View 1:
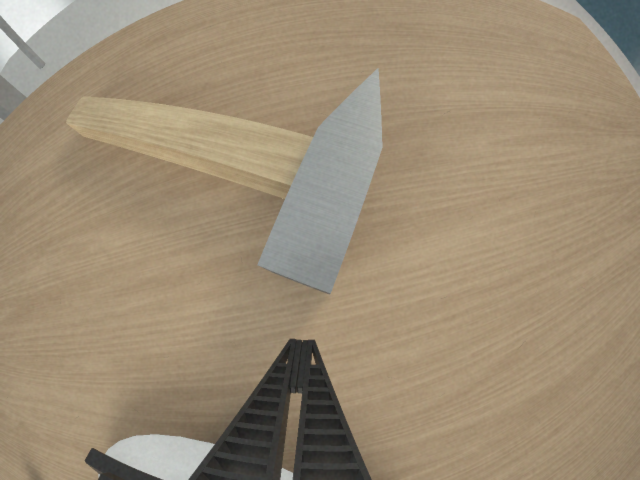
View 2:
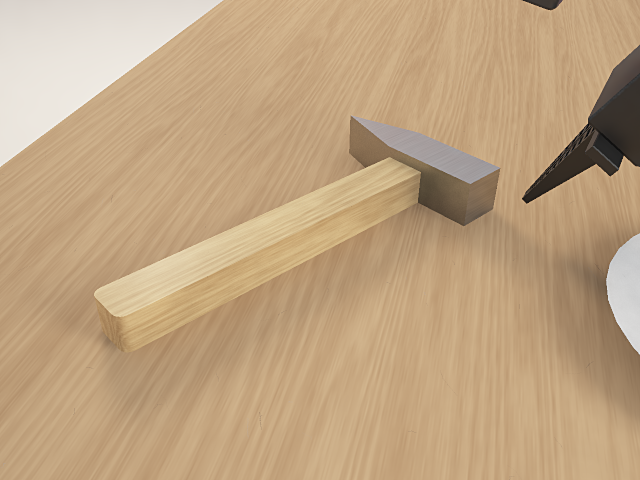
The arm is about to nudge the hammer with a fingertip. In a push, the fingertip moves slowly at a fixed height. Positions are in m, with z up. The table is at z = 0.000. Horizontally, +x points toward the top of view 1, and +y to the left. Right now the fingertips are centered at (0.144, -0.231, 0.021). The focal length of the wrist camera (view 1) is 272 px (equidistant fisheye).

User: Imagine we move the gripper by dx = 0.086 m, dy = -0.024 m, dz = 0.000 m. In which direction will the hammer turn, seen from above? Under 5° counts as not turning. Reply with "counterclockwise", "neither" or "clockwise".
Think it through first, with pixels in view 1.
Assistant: The push goes from (302, 342) to (353, 156).
In view 1, it goes mostly up.
The center of mass is at (309, 177). Projected to the push's height, it's at (308, 171).
The push's line passes right of the center of mass.
Pushing up, right of the center of mass, turns it counterclockwise.
Answer: counterclockwise

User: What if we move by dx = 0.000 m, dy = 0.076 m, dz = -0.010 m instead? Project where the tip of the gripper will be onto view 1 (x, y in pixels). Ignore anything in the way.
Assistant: (161, 328)
